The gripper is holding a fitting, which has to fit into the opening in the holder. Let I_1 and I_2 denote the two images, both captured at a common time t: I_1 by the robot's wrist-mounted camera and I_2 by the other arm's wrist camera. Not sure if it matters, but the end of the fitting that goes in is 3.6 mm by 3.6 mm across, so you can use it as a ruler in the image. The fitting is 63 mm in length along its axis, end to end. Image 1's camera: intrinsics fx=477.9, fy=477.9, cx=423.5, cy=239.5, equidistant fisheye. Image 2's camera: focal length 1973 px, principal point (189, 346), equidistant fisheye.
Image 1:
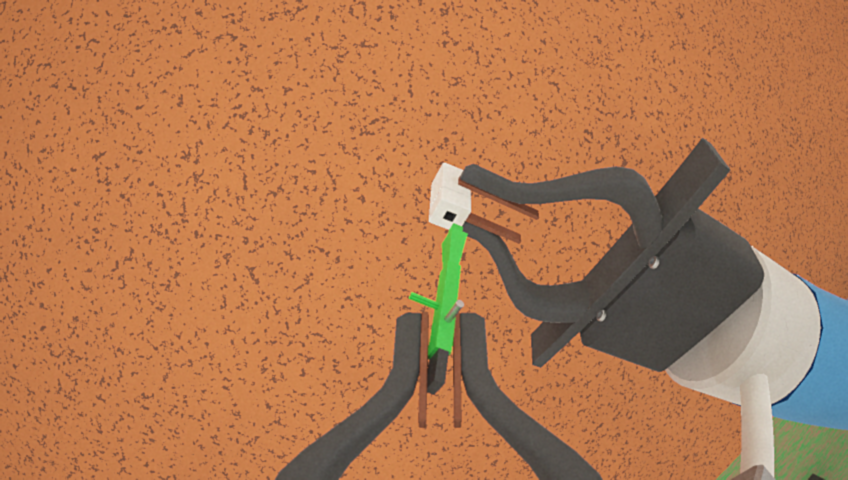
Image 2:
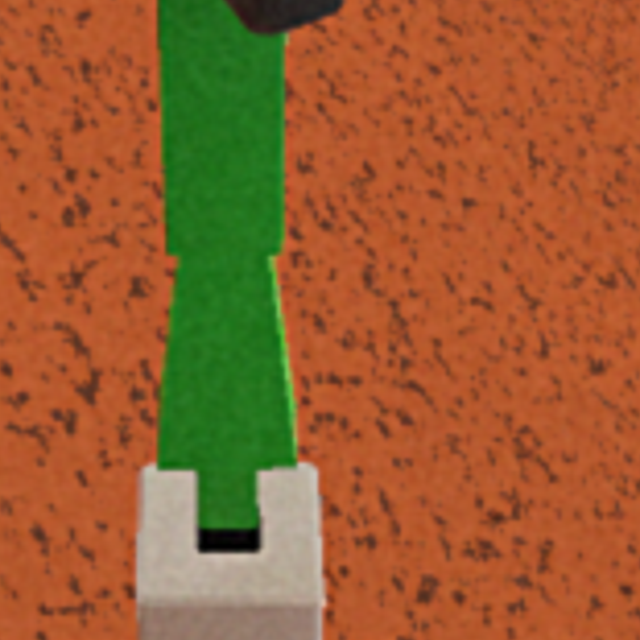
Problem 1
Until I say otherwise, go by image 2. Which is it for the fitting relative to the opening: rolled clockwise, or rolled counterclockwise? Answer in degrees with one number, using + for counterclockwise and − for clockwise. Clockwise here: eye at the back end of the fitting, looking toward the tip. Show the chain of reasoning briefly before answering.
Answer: Across its tip, its midline runs from (196, 507) to (258, 506)
Matched to the opening, that would run from (196, 507) to (258, 506)
So it's rolled about 0°
=> 0
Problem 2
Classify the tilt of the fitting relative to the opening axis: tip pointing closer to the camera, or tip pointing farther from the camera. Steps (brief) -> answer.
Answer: Tip at (227, 507)
30 mm back along its center line: (222, 76)
If it were straight, that would be at (222, 103)
The difference has a component of 28.4 px farther from the camera
At about 12.48 px/mm, that's 28.4 / 12.48 = 2.3 mm
Its back end leans asin(2.3 / 30) = 4° that way, so its tip points closer to the camera
=> Closer
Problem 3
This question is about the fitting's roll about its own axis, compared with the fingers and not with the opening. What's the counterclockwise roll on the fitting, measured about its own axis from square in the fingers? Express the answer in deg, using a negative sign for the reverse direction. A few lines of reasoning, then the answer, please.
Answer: Across its tip, its midline runs from (196, 507) to (258, 506)
Square in the fingers, that would run from (199, 516) to (254, 497)
So it's rolled about 25° clockwise
=> -25
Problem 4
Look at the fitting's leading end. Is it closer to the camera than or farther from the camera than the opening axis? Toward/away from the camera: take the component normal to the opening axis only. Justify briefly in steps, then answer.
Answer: Image 2: tip at (227, 507), opening at (228, 528)
Image 1: tip at (455, 228), opening at (449, 216)
Let g be the gap along the axis, d the offset away from image 2's camera, and s the offset to the right in image 2
s ≈ -0.1 mm
In image 2 it looks 1.3 mm out along the axis: 0.64 g + 0.77 d = 1.3
In image 1 it looks 3.8 mm out along the axis: 0.62 g - 0.32 d - 0.72 s = 3.8
Solving: g = 4.8 mm, d = -2.3 mm
=> Closer
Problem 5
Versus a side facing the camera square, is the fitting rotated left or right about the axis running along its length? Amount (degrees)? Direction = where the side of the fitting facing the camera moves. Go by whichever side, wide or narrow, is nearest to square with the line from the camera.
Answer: 0 degrees
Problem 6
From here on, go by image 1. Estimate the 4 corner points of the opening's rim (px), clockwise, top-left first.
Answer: (446, 210), (457, 214), (452, 222), (441, 218)
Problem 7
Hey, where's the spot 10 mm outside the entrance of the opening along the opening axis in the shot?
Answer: (449, 235)
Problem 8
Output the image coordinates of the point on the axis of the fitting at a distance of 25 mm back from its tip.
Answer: (449, 279)
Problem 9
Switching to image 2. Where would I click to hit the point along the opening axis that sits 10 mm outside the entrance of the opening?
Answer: (227, 417)
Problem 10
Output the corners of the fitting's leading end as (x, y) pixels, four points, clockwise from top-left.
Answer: (196, 485), (257, 485), (258, 528), (196, 529)
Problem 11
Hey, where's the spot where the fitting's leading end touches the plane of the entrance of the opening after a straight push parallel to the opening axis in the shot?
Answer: (227, 558)
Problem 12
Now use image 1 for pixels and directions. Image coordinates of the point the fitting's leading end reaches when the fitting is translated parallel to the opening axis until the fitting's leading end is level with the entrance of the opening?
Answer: (455, 219)
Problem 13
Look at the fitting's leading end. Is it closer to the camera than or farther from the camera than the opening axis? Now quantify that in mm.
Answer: 1.1 mm farther
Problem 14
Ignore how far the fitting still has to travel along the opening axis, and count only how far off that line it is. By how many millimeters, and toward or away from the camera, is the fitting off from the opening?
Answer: 1.1 mm away from the camera.
